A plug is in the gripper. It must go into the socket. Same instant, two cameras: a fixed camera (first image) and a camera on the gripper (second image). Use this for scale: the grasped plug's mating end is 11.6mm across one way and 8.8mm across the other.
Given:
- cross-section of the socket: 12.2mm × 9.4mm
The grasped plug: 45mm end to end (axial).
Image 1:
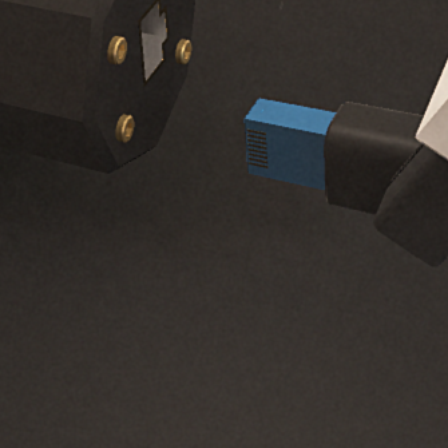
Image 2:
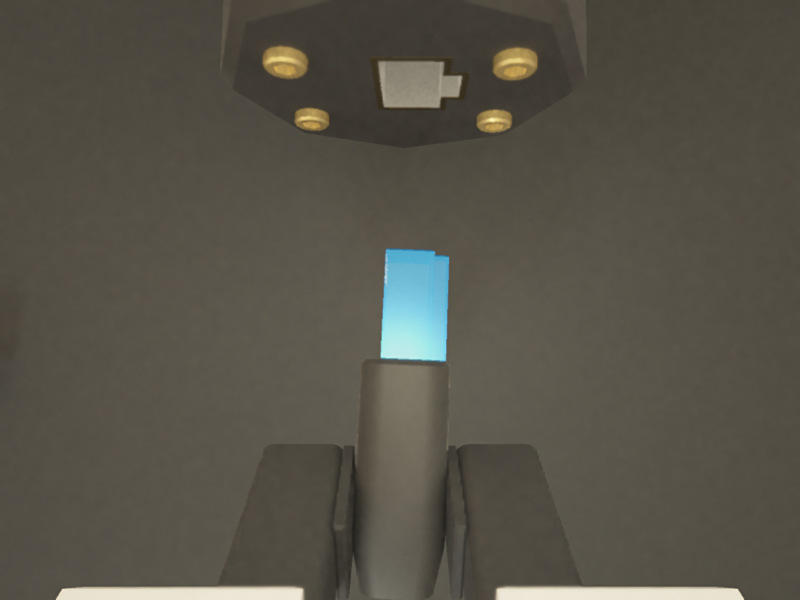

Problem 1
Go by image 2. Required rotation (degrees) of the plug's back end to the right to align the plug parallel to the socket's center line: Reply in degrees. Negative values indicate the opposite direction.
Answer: 1
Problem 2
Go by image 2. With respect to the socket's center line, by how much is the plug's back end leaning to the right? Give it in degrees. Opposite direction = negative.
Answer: -1
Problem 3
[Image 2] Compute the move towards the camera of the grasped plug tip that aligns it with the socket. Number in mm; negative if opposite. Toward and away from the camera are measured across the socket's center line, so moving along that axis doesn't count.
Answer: 15.8
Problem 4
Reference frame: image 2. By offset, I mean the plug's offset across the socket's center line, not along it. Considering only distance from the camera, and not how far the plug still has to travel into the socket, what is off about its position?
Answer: It is too far from the camera
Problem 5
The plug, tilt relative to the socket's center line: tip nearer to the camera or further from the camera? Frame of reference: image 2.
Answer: Further
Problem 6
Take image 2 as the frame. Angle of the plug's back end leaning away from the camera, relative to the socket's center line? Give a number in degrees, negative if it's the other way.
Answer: -3
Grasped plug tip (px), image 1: [252, 135]
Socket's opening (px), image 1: [151, 41]
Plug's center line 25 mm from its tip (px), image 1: [393, 164]
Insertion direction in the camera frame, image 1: [-0.89, -0.18, 0.42]
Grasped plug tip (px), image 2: [409, 256]
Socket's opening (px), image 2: [411, 86]
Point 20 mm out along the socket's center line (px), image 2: [408, 252]
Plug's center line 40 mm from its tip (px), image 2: [397, 543]
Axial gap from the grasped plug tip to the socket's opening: 18.3 mm
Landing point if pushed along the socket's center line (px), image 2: [411, 133]
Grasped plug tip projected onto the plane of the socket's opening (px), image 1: [157, 114]
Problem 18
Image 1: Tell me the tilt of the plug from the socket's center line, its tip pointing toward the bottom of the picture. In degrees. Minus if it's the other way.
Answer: 1
